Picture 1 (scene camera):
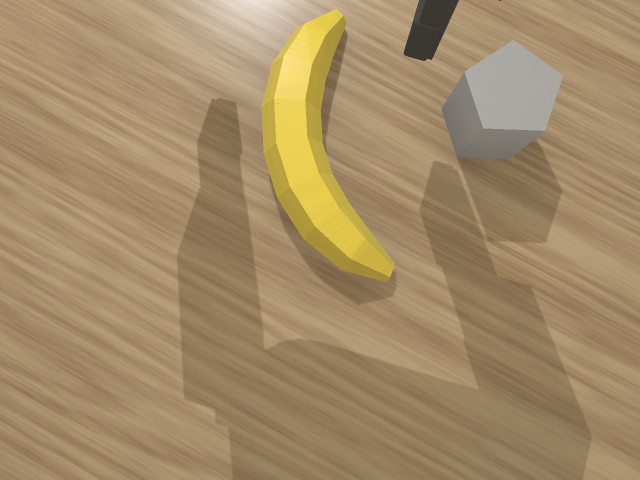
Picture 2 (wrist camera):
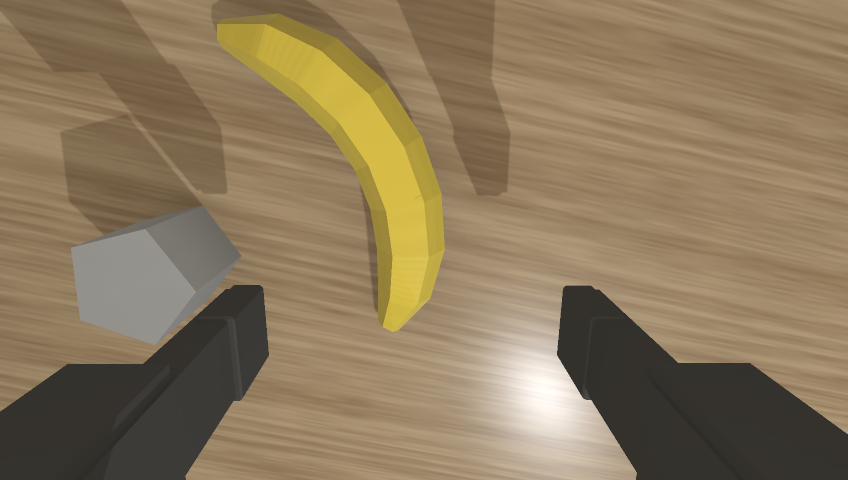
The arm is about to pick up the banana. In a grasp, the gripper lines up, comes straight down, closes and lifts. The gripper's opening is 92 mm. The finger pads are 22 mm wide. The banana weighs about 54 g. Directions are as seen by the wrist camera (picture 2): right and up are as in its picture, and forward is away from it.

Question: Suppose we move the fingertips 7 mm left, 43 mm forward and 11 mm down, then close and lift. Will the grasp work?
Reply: No

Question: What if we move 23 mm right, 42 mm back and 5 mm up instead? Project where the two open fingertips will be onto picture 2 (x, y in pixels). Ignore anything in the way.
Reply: (307, 335) and (719, 334)

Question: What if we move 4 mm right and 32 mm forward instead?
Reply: (306, 306) and (546, 307)

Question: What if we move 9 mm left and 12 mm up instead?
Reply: (236, 284) and (529, 285)

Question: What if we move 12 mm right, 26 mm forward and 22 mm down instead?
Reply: (324, 369) and (572, 368)

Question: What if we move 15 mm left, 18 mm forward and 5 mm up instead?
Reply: (242, 297) and (502, 297)

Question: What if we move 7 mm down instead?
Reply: (266, 345) and (559, 344)

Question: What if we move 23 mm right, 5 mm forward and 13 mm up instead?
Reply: (342, 278) and (623, 278)
